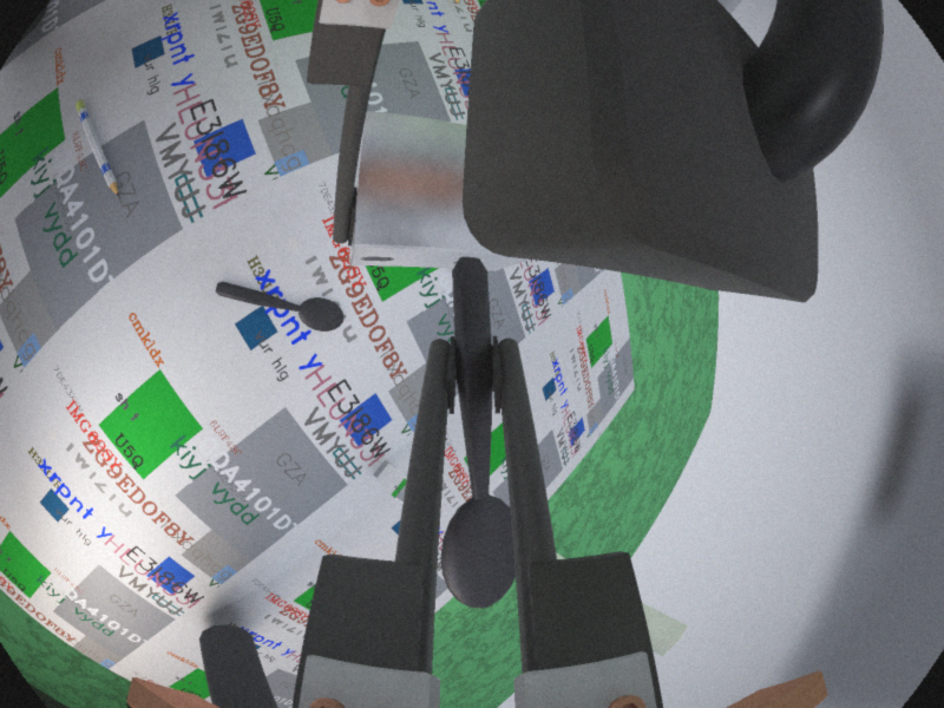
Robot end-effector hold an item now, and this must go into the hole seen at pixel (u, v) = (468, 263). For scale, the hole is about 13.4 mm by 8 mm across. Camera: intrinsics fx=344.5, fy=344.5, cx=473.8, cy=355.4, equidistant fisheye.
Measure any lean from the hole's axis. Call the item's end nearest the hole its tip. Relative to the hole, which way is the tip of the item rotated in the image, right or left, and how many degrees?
Left, 2 degrees
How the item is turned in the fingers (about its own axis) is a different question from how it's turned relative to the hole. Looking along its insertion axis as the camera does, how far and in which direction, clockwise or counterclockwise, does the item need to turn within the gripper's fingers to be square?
It needs to turn 23° counterclockwise in the fingers.
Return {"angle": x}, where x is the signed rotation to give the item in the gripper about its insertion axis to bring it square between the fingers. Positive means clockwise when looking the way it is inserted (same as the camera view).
{"angle": -23}
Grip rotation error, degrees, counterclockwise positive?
-23°
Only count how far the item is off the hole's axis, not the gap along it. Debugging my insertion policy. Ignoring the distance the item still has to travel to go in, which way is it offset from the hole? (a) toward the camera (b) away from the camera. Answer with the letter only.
a
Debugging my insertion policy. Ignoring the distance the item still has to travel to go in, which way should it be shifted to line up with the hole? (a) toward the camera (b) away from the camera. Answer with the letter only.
b
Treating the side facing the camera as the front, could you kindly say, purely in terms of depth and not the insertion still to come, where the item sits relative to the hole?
In front of it
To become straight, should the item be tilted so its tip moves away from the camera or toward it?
It should be tilted so its tip moves toward the camera.
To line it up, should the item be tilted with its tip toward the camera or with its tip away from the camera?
Tilt it 10° with its tip toward the camera.
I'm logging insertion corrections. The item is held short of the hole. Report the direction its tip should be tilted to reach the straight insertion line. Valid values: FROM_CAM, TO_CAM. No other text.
TO_CAM
